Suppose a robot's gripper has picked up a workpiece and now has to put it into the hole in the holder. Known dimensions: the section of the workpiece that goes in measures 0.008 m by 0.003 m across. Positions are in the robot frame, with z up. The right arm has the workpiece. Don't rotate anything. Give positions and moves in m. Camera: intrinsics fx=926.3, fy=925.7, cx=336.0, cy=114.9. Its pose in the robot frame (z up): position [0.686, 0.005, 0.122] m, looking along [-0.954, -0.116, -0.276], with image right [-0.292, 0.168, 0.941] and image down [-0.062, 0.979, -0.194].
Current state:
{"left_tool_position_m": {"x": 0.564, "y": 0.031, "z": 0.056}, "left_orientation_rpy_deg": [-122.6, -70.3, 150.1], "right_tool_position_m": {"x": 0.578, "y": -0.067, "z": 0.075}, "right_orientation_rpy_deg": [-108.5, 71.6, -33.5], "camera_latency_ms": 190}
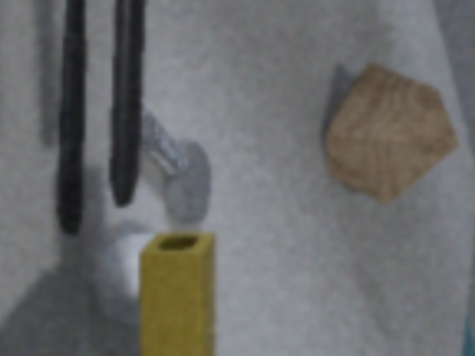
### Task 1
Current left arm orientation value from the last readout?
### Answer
[-122.6, -70.3, 150.1]
